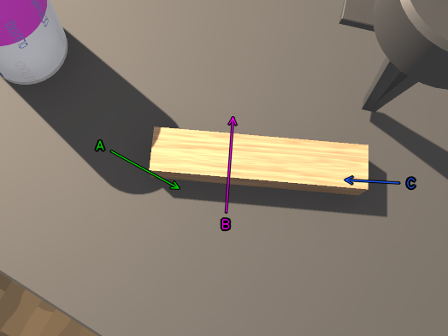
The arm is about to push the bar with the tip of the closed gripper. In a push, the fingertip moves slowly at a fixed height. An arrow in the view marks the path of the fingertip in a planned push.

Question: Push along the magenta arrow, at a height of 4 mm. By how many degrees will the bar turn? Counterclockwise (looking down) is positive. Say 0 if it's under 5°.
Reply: -39
